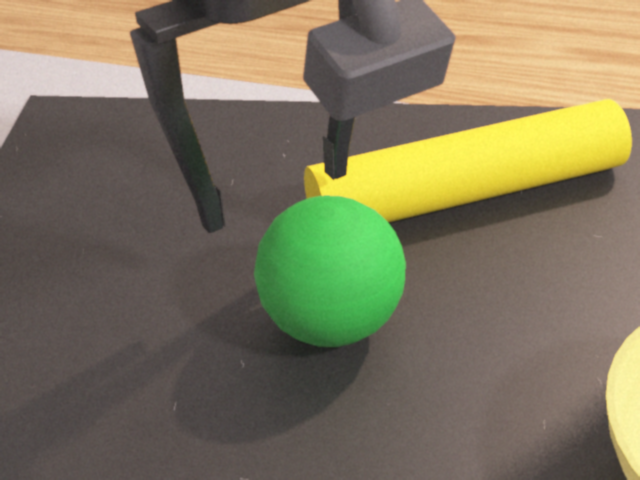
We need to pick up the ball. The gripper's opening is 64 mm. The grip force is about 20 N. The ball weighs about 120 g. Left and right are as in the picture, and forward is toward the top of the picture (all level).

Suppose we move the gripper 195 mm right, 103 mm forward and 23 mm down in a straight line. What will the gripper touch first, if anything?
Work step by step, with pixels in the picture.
Path of the gripper's tip: [276, 198] to [607, 112]
Height above the table: 50 mm to 27 mm
After 88 mm, a finger hits the plastic rod at [465, 138].
Answer: The plastic rod
